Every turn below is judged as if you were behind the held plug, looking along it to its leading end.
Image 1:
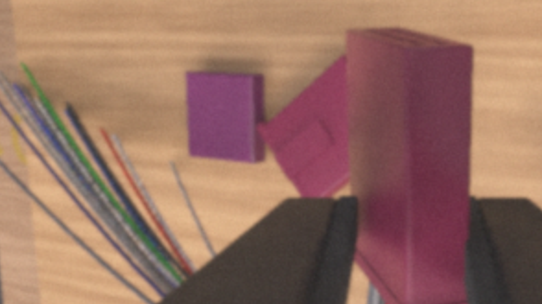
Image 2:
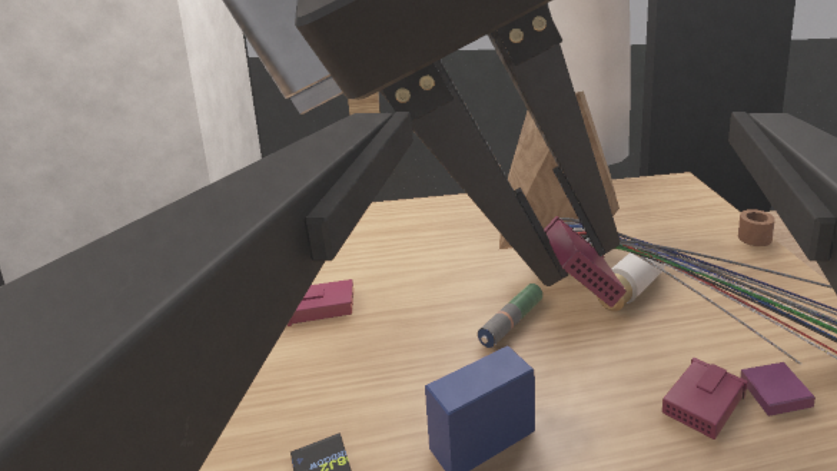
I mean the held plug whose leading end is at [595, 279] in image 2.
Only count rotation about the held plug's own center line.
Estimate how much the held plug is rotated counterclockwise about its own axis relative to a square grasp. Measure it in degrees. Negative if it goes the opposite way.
-20
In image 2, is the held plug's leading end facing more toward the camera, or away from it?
Toward
